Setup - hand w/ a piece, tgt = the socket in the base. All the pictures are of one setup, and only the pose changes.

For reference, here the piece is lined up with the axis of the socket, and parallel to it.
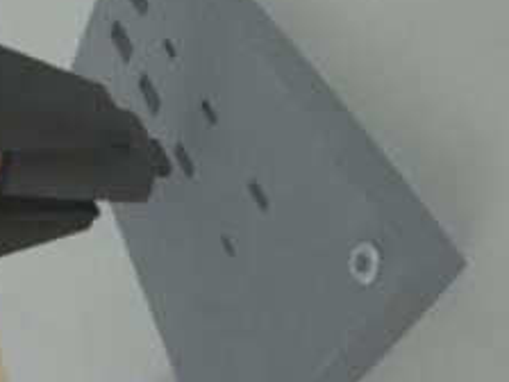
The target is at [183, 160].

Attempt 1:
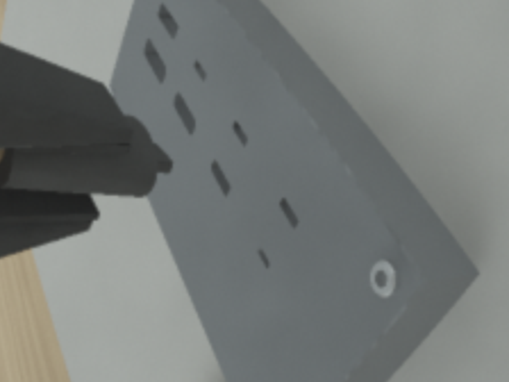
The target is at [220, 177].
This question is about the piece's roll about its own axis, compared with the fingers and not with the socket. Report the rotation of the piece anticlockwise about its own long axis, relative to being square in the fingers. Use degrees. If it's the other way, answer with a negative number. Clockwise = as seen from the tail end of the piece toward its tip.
14.4

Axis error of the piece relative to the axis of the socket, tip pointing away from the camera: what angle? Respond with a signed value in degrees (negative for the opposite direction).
4.3

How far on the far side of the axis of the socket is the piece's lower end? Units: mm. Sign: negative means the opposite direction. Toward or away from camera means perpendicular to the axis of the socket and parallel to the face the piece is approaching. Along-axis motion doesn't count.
-5.1

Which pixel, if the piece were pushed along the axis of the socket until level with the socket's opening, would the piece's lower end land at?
[232, 159]

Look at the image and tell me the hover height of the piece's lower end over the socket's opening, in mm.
16.1

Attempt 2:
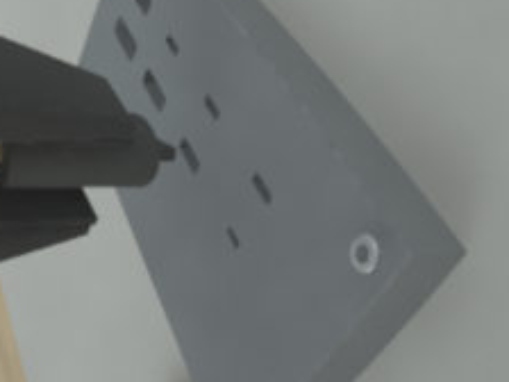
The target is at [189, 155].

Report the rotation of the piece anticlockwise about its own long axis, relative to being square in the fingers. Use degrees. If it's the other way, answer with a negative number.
27.4

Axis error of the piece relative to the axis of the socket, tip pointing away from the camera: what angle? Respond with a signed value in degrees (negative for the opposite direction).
-1.6

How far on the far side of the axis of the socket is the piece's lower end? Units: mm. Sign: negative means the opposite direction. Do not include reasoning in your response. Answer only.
-2.6

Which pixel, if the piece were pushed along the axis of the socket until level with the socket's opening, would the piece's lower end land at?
[195, 152]

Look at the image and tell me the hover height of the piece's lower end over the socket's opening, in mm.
6.8

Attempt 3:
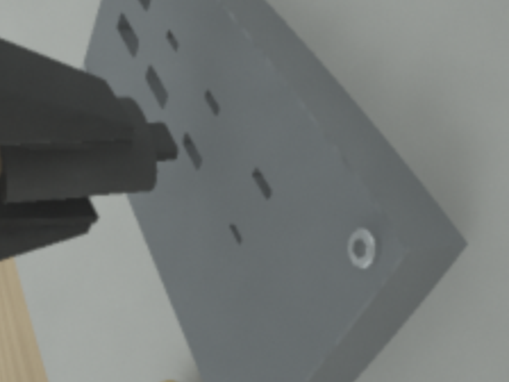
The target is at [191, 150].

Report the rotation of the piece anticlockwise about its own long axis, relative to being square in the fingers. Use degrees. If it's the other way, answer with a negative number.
0.0

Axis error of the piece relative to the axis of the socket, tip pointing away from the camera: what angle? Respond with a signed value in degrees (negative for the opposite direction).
-3.6

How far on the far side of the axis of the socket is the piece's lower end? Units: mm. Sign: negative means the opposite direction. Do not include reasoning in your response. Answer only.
-3.8

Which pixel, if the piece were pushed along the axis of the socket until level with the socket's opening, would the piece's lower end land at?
[201, 141]

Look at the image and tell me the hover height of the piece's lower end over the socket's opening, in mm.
6.9

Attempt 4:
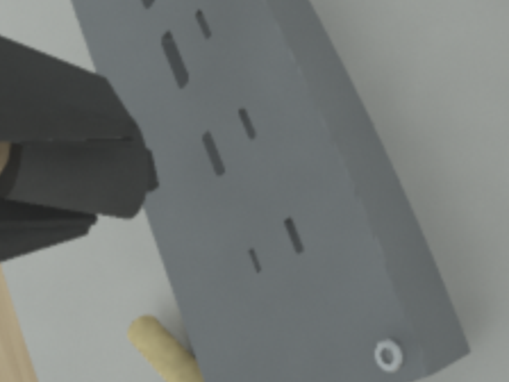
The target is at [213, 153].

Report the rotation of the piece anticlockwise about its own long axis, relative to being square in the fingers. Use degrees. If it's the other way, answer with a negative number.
-18.6

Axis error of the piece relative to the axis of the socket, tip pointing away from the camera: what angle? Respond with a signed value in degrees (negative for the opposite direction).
6.5

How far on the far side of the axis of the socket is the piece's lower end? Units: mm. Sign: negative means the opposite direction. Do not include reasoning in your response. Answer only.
7.9

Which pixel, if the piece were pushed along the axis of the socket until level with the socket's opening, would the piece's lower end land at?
[191, 166]

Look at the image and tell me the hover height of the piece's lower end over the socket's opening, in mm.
10.1

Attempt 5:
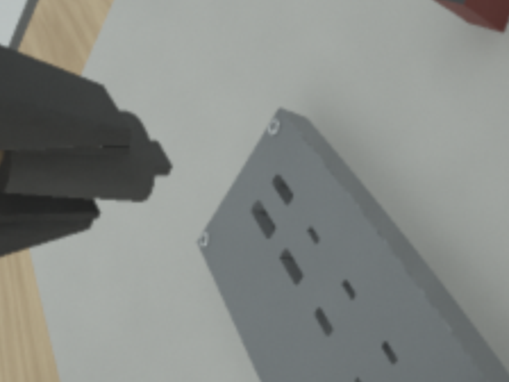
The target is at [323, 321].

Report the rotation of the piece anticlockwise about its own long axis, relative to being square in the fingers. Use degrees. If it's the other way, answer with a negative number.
3.6

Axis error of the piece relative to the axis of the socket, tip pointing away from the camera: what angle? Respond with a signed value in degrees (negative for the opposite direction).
1.8

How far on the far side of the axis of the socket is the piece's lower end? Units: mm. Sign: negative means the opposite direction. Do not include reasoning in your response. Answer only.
-17.4

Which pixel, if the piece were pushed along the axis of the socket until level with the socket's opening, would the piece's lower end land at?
[392, 228]

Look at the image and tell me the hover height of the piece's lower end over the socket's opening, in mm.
68.5

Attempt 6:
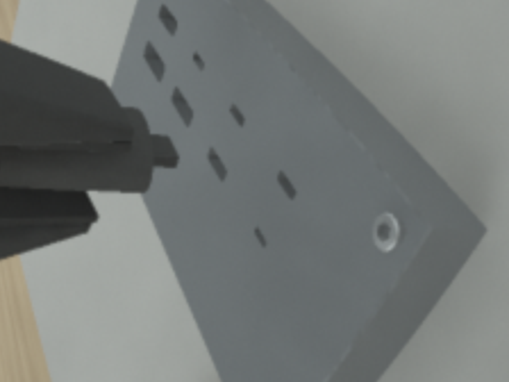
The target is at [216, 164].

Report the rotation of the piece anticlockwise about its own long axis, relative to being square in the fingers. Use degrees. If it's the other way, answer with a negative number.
9.8

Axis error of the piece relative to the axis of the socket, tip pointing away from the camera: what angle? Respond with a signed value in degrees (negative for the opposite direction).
-6.9

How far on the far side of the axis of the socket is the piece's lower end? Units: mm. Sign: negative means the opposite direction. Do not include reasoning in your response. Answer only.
-6.1

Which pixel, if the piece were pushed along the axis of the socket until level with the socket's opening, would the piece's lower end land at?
[231, 157]

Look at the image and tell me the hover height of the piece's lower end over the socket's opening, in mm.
13.4

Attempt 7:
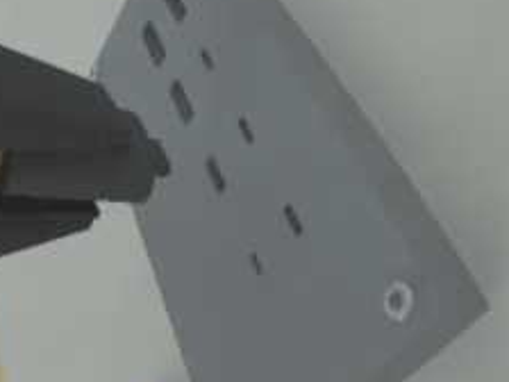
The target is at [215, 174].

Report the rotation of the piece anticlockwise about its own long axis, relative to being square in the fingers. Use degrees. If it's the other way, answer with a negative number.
0.0

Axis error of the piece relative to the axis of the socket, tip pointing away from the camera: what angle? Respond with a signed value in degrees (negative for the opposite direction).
-1.7

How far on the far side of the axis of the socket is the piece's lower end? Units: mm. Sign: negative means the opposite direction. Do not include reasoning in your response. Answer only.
1.8

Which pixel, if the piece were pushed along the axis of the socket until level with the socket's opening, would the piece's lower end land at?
[211, 166]

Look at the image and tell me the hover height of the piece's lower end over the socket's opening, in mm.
11.9
